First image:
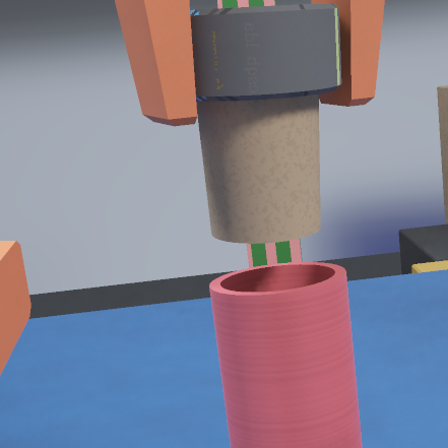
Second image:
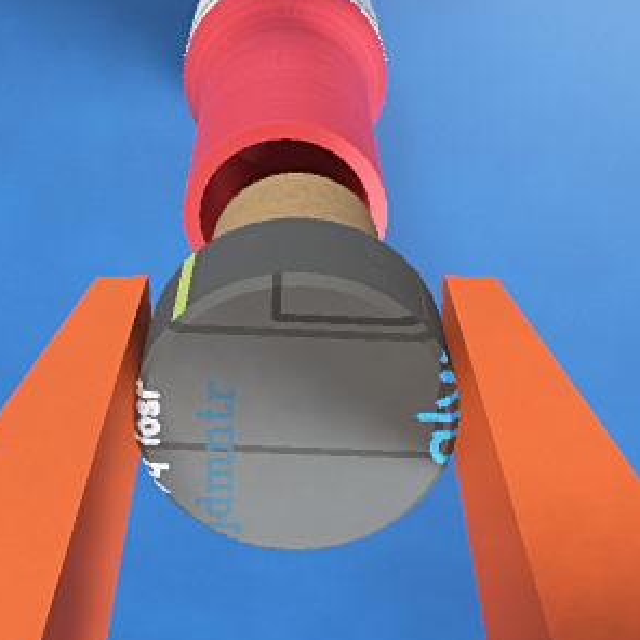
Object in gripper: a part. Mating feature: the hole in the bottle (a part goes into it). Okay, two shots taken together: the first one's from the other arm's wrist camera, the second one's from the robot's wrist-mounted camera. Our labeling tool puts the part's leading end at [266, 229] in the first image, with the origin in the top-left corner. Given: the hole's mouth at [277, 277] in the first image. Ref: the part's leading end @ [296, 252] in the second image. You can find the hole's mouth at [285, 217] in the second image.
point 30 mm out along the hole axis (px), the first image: [262, 139]
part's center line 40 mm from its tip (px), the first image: [253, 36]
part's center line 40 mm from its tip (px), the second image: [296, 399]
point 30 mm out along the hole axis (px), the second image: [285, 325]
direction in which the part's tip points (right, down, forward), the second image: [0.00, -0.49, 0.87]
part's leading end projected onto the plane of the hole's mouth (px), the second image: [295, 216]
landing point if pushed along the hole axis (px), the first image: [271, 279]

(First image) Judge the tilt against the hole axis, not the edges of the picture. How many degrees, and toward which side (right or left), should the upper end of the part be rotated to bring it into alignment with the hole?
3° to the left

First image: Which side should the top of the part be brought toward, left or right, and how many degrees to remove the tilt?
Left, 3°

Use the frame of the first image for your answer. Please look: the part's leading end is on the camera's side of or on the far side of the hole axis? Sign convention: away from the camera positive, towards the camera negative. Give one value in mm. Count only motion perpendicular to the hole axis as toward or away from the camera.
-0.8

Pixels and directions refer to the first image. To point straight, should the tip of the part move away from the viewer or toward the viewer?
toward

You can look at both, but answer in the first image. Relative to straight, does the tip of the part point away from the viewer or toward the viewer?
away
